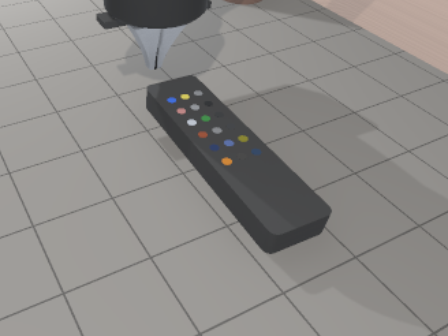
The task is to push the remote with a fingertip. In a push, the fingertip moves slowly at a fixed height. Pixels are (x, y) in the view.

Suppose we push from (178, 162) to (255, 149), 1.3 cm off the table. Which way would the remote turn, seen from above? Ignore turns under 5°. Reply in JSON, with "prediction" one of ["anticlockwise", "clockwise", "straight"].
{"prediction": "anticlockwise"}
